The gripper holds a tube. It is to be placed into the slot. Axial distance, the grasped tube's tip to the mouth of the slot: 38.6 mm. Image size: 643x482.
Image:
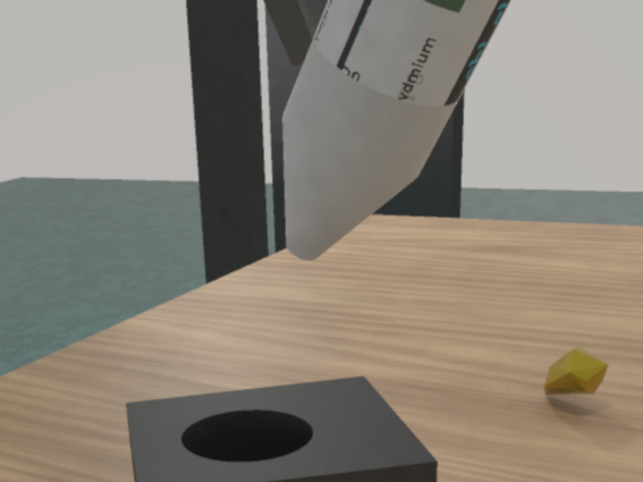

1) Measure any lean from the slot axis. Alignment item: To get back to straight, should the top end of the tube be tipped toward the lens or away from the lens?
The top end should be tipped 21° away from the lens.

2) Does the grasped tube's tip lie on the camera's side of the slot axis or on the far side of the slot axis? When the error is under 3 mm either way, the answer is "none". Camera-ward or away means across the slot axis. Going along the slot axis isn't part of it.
far side

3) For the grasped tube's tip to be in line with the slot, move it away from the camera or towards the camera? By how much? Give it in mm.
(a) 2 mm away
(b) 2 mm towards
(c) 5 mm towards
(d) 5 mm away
c

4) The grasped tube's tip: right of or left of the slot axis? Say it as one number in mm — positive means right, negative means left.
13
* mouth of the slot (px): (246, 434)
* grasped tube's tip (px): (302, 250)
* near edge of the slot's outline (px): (246, 462)
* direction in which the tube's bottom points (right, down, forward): [-0.30, 0.68, 0.67]
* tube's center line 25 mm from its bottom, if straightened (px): (298, 122)
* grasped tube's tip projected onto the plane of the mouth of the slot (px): (307, 423)
